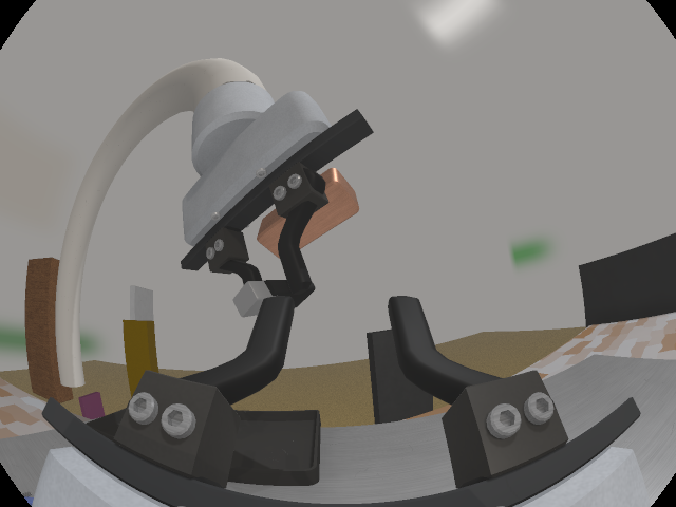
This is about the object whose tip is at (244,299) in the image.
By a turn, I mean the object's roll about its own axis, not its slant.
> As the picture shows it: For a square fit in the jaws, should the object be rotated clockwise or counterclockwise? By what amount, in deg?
14° clockwise
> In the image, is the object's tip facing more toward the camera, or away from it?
toward
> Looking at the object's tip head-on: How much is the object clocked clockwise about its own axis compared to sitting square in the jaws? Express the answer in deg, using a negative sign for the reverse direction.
-14
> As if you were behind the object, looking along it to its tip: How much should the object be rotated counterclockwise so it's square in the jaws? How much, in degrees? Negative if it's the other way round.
14
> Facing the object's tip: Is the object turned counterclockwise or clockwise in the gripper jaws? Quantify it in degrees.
14° counterclockwise
